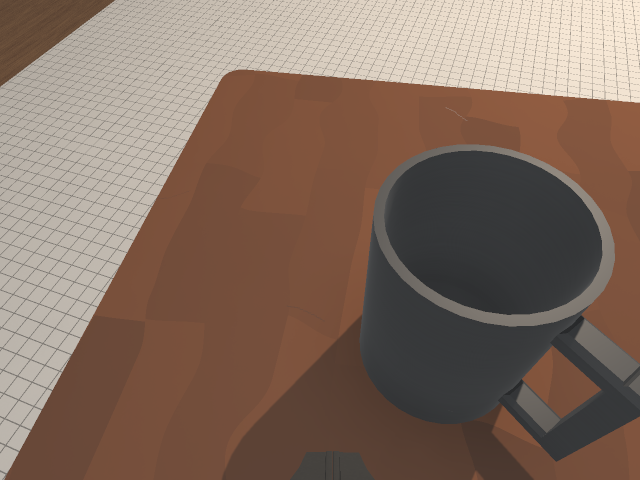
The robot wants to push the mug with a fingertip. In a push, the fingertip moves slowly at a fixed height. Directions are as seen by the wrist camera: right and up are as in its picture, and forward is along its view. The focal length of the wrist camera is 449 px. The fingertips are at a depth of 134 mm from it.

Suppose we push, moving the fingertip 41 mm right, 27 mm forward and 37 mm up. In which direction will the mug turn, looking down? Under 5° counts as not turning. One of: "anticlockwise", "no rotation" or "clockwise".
no rotation
